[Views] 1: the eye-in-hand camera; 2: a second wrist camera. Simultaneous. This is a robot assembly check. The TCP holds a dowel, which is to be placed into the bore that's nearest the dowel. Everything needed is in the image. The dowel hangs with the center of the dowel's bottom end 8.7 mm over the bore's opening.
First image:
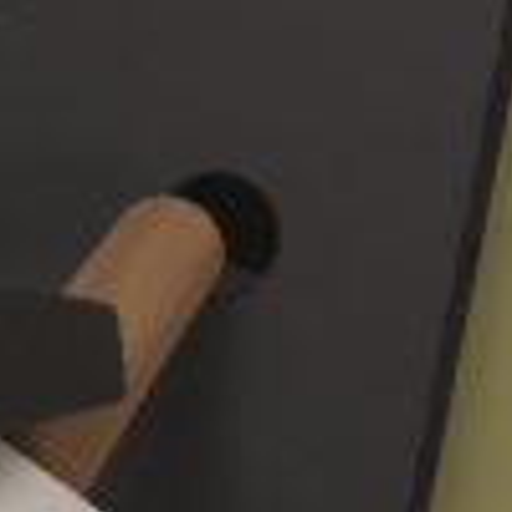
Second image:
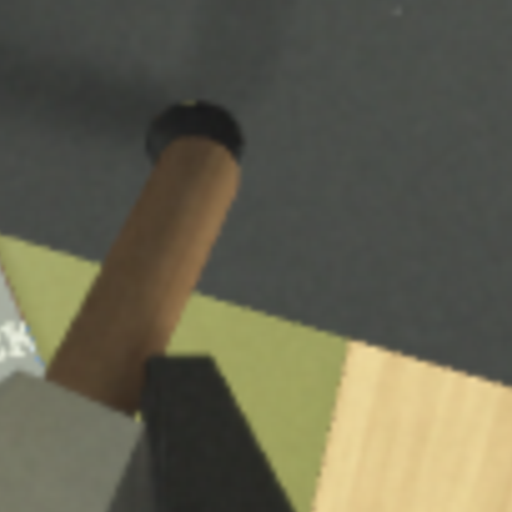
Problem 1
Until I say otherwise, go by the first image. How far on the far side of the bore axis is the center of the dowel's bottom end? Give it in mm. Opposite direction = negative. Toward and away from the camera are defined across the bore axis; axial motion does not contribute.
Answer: 1.4
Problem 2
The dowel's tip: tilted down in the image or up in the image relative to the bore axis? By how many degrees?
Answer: Up, 15°
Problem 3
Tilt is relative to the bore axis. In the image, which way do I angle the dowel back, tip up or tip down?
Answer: Tip down
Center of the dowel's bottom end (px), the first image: [168, 248]
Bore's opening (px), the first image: [215, 236]
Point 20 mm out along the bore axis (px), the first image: [144, 263]
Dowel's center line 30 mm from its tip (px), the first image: [51, 416]
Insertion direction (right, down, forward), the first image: [0.38, -0.10, 0.92]
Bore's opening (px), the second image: [194, 143]
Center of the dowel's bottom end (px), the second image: [198, 173]
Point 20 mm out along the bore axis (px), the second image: [200, 246]
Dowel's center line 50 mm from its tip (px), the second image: [48, 480]
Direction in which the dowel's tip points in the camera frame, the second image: [0.33, -0.49, 0.81]
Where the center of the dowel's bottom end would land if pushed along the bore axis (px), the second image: [196, 131]
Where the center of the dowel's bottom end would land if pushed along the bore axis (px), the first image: [197, 237]
